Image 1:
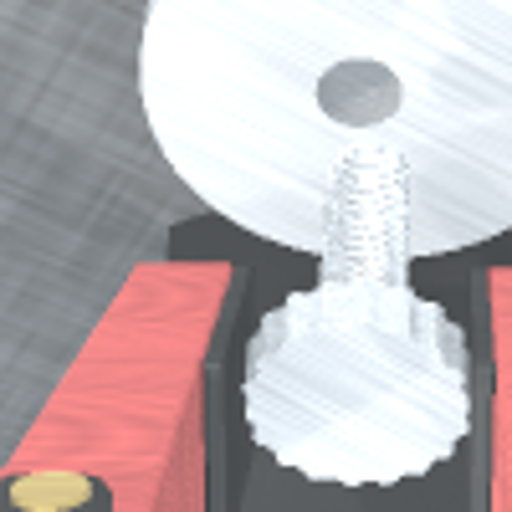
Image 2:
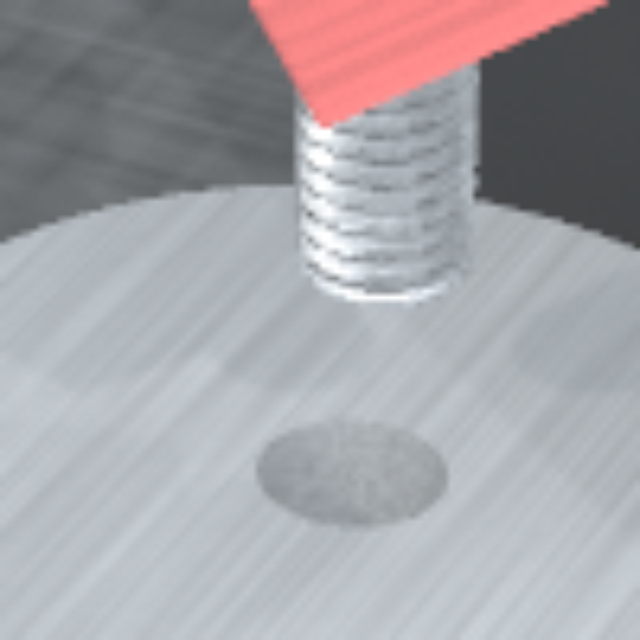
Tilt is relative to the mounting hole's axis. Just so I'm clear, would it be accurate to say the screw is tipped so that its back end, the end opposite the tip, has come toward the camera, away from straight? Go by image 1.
Yes
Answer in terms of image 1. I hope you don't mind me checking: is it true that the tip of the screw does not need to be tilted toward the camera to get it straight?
No
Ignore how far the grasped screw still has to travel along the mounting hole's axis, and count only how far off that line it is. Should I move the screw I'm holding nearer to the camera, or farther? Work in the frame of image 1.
I should move it nearer.
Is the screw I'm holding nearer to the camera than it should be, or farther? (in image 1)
It's farther than it should be.
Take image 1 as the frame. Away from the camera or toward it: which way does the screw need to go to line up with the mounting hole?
toward
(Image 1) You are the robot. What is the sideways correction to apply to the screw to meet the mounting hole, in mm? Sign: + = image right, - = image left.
-0.9 mm
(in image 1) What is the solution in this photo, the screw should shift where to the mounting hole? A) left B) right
A
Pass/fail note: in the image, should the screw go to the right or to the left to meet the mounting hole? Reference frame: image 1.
To the left
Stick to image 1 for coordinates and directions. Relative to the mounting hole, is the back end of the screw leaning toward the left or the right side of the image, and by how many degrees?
Toward the left side, 2 degrees
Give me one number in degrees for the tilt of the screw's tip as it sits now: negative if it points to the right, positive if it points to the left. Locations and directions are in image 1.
-2°
